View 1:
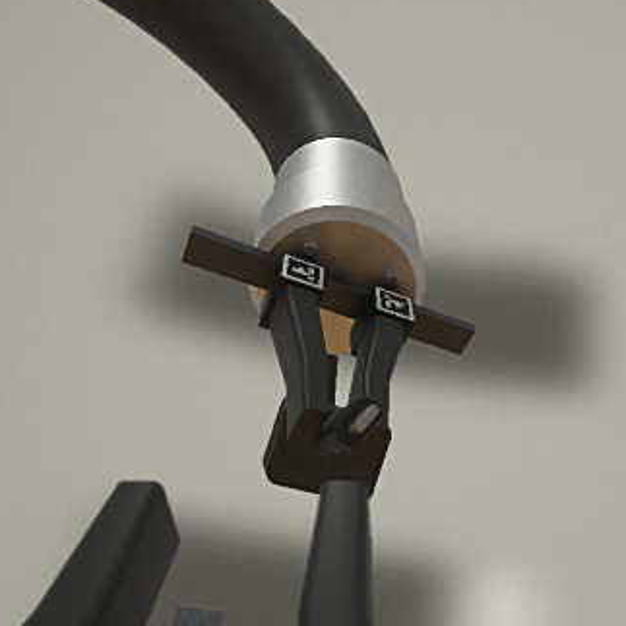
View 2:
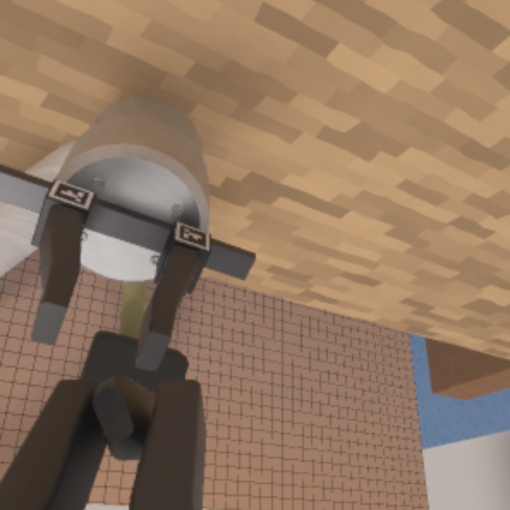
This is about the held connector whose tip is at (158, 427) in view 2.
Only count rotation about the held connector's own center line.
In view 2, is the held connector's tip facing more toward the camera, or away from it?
Away
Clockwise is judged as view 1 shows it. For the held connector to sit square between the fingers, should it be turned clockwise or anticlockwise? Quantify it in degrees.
Anticlockwise, 26.9 deg
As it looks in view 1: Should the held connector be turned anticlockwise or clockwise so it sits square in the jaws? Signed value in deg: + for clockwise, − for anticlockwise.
-26.9
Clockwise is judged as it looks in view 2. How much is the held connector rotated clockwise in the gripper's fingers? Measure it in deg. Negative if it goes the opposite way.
-26.9
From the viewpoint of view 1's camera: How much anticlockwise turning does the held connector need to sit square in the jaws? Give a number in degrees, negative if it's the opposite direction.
26.9
